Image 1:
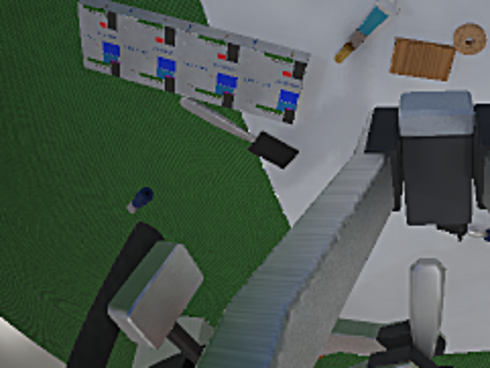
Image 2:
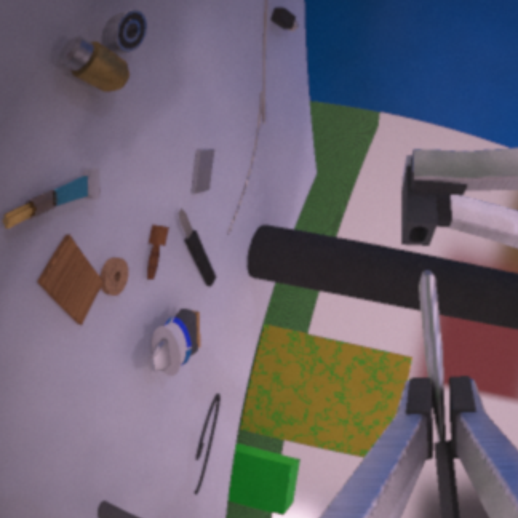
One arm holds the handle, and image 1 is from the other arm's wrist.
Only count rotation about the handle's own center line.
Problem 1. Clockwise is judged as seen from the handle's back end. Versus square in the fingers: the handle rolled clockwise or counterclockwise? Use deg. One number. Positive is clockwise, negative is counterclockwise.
10
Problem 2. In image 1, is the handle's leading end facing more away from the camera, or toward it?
Toward
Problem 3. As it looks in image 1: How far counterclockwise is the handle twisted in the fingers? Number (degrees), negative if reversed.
10
